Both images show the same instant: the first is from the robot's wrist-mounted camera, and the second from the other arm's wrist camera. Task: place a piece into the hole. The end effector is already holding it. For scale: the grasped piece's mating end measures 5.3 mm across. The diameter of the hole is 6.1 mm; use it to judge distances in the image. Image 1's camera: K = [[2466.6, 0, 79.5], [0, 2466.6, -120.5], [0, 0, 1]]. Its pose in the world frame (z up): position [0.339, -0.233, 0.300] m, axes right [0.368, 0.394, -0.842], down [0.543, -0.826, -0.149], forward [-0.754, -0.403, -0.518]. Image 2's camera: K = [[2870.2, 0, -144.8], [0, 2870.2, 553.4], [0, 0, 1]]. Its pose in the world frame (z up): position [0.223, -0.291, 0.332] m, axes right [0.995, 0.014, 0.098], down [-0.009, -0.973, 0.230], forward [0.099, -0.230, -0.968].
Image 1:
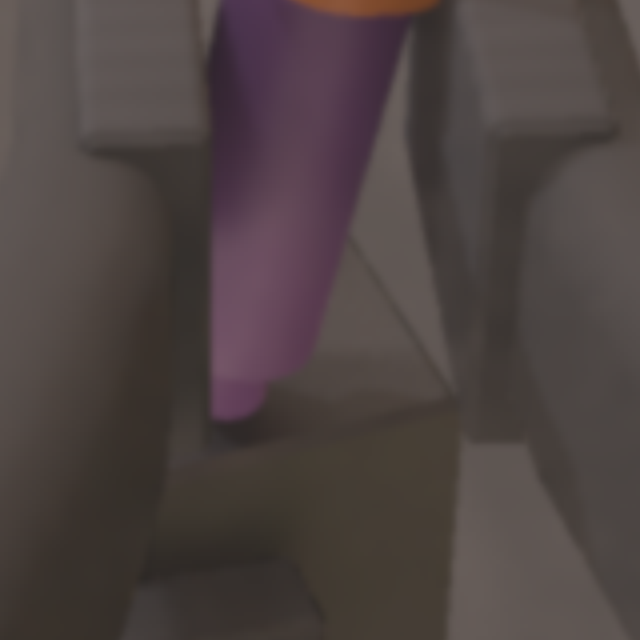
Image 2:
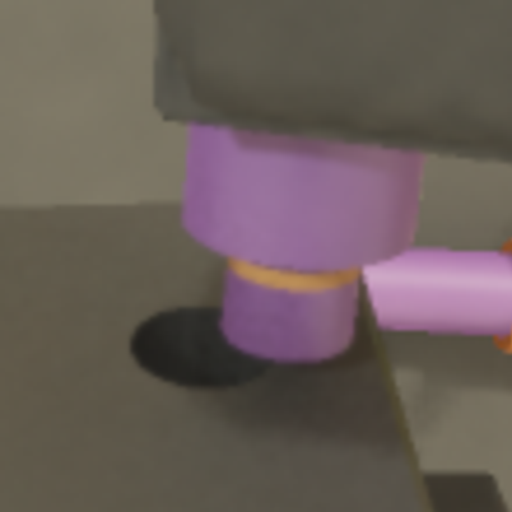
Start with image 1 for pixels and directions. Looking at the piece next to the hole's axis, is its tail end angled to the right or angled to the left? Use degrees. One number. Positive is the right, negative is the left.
11
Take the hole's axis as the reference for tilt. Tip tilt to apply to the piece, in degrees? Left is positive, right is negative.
-11°
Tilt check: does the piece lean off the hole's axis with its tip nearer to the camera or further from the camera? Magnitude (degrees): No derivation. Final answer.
Nearer, 1 deg
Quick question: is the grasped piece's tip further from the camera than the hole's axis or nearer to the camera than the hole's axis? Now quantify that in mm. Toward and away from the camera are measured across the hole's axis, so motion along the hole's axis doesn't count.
Nearer, 3 mm
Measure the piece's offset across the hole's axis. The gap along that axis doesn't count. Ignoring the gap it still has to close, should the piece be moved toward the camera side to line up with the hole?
No
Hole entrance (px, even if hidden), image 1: (216, 361)
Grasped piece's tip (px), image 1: (217, 387)
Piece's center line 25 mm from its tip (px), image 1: (310, 25)
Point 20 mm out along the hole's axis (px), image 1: (216, 81)
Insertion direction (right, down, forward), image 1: [0.03, 0.85, 0.53]
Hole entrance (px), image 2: (203, 346)
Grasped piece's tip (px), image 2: (286, 335)
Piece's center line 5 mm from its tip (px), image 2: (298, 222)
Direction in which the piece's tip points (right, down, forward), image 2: [-0.03, 0.88, 0.47]
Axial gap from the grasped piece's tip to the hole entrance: 1 mm
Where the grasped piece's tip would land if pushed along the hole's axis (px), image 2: (284, 360)
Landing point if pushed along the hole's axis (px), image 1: (217, 402)
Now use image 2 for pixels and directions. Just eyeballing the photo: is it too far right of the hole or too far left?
It's too far right.
